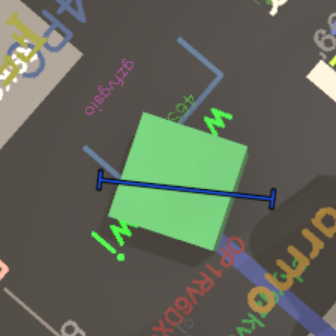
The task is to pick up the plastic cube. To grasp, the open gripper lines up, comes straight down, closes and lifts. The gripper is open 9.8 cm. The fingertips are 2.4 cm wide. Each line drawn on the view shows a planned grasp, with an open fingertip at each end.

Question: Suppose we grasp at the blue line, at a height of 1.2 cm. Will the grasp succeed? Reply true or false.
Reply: true
